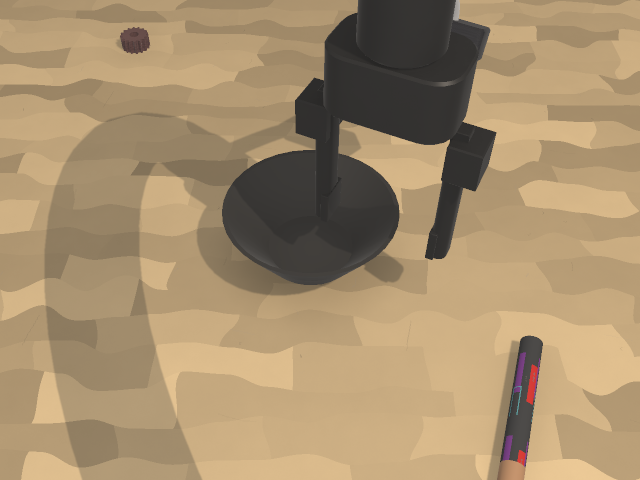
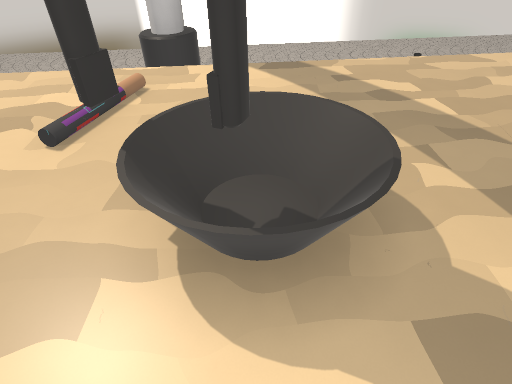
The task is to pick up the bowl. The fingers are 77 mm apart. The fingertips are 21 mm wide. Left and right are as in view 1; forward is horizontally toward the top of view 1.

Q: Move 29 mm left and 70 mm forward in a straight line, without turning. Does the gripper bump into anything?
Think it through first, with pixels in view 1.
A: Path of the gripper's tip: [381, 229] to [340, 165]
Height above the table: 55 mm to 55 mm
Nothing is in the way.
Answer: No.
